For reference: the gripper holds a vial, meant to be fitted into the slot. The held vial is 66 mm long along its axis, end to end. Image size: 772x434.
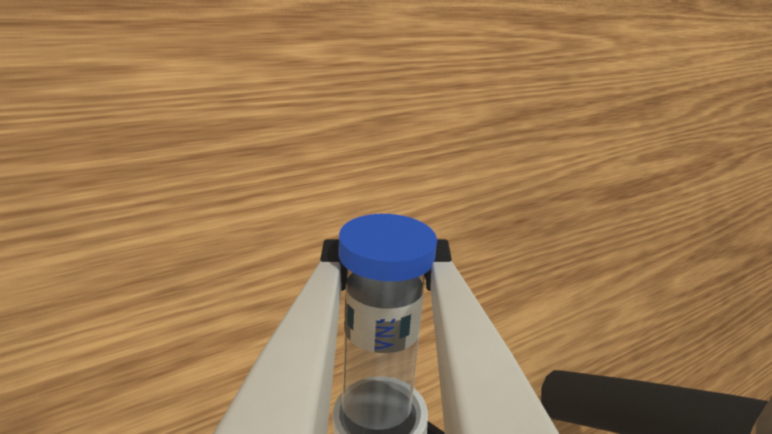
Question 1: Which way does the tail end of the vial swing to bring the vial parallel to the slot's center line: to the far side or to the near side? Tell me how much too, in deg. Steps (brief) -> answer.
If it were straight, the vial would be seen about 40° from end-on
It's seen about 45° from end-on
Its tail end leans 45 - 40 = 5° to the far side, so its tip points to the near side
=> 5° to the near side

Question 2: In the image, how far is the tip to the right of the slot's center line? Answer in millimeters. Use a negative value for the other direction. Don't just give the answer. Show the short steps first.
Tip at (376, 404), slot at (380, 411)
Gap along the axis ≈ 1.3 mm
Pushed straight in, it lands at (376, 407)
Its miss has a component of 3.3 px left
Scale that way ≈ 2.92 px/mm
Offset = 3.3 / 2.92 = 1.1 mm
=> -1.1

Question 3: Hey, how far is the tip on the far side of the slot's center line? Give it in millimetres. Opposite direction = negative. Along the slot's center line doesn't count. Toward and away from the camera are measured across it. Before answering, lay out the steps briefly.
Tip at (376, 404), slot at (380, 411)
Gap along the axis ≈ 1.3 mm
Pushed straight in, it lands at (376, 407)
Its miss has a component of 4.5 px to the far side
Scale that way ≈ 2.36 px/mm
Offset = 4.5 / 2.36 = 1.9 mm
=> +1.9

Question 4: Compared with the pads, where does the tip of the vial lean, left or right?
left
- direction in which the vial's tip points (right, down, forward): [-0.06, 0.89, 0.46]
